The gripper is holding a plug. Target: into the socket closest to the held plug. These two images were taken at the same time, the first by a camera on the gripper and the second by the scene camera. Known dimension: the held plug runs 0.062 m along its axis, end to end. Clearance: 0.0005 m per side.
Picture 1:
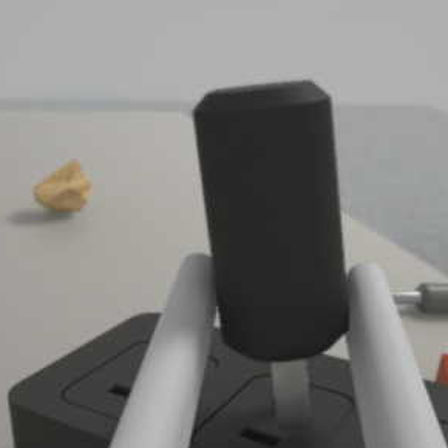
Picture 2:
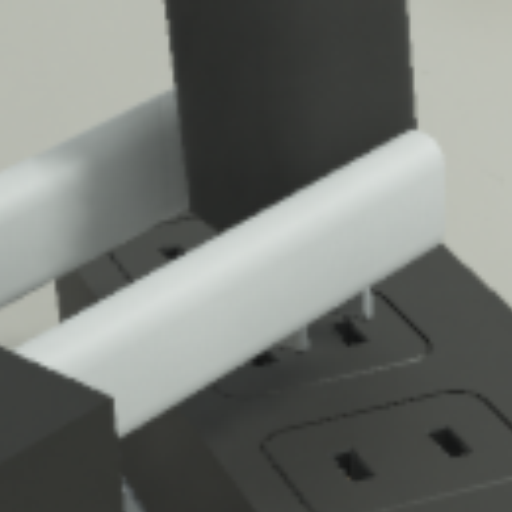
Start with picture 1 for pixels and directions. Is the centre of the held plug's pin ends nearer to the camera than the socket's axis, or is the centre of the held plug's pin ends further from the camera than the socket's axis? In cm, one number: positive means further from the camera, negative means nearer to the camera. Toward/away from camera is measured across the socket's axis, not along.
-0.05
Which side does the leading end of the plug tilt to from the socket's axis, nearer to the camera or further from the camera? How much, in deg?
Nearer, 3°
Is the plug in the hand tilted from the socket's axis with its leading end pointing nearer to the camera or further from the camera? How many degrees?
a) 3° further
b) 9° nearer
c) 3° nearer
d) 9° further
c
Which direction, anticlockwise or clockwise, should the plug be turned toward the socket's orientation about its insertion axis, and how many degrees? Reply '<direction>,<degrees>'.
clockwise,28
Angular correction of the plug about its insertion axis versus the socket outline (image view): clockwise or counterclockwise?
clockwise
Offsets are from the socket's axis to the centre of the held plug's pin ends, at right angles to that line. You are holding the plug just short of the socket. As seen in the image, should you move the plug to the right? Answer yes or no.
No
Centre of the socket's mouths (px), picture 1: (275, 419)
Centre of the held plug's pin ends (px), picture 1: (294, 409)
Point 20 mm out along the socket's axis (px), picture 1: (275, 327)
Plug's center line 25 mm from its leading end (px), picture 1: (282, 288)
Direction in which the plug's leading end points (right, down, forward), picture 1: [0.10, 0.97, 0.22]
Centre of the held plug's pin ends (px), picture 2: (319, 332)
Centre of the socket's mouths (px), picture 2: (302, 341)
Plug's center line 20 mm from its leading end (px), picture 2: (304, 182)
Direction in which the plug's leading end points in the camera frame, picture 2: [0.09, 0.88, 0.47]
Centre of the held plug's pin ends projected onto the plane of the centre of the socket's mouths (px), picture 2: (320, 350)
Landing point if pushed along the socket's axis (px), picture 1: (294, 421)
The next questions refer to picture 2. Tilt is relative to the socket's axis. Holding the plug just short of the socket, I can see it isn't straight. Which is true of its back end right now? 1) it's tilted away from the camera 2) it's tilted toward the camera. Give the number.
1
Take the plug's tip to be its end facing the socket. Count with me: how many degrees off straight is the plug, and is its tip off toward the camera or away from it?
6 degrees, toward the camera.
